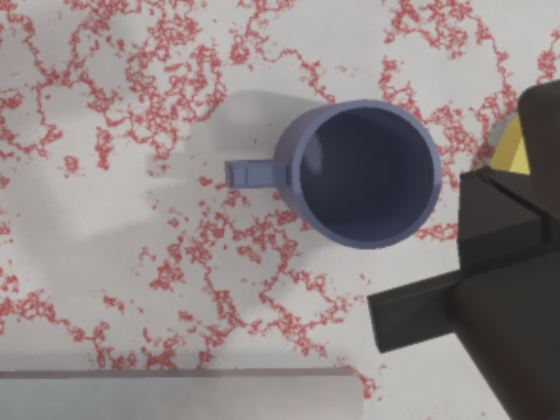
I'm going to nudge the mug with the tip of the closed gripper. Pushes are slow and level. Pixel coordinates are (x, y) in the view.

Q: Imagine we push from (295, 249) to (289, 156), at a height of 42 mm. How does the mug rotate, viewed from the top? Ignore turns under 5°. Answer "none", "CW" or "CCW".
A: CW
